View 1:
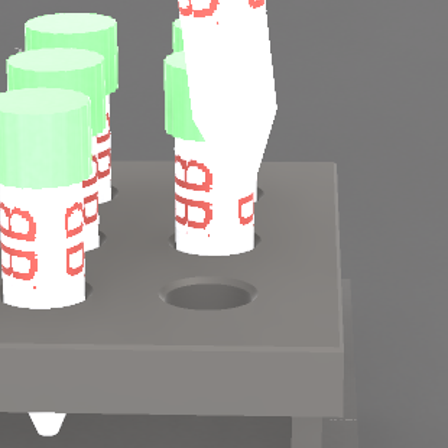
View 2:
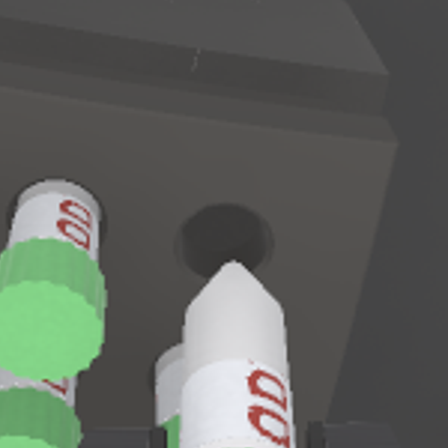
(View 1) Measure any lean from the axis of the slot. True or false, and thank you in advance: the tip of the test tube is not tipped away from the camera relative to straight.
True

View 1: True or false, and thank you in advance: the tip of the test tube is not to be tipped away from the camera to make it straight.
False

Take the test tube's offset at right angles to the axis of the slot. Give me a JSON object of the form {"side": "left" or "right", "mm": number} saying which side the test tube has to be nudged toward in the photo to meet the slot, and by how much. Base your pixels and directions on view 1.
{"side": "left", "mm": 3.6}

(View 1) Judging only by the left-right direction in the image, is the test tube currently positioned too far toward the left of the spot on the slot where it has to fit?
No

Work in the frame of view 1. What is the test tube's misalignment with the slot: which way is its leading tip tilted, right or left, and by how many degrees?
Right, 6 degrees

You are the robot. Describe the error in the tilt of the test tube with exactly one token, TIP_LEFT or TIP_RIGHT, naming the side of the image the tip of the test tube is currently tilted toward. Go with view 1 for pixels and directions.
TIP_RIGHT

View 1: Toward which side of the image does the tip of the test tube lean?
Right
